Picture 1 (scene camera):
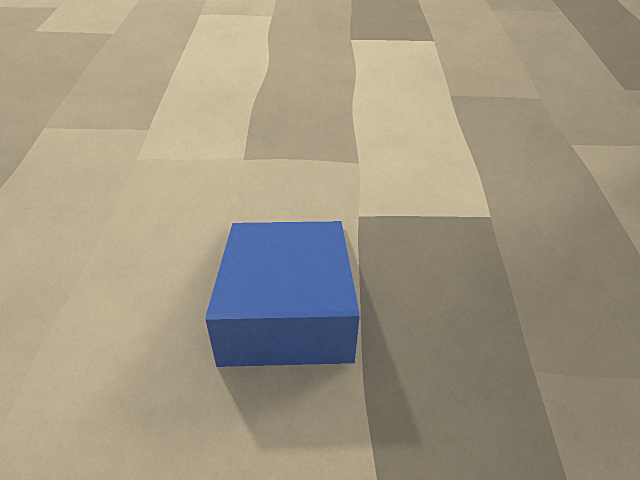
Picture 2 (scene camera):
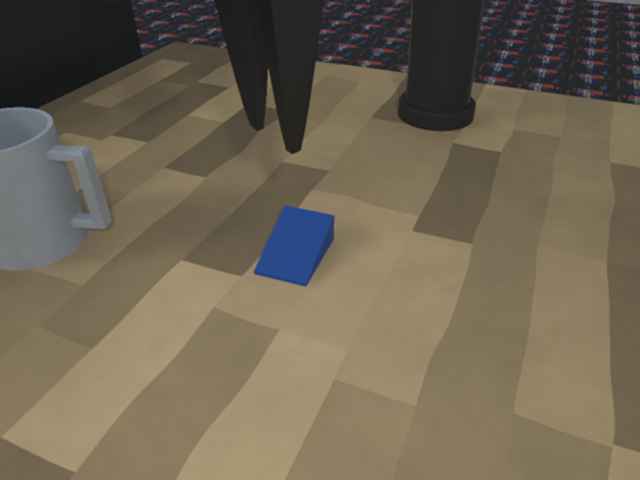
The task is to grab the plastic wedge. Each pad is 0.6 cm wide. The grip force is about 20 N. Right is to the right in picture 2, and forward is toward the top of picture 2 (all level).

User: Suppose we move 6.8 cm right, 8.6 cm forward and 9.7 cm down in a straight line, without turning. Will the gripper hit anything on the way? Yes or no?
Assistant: No
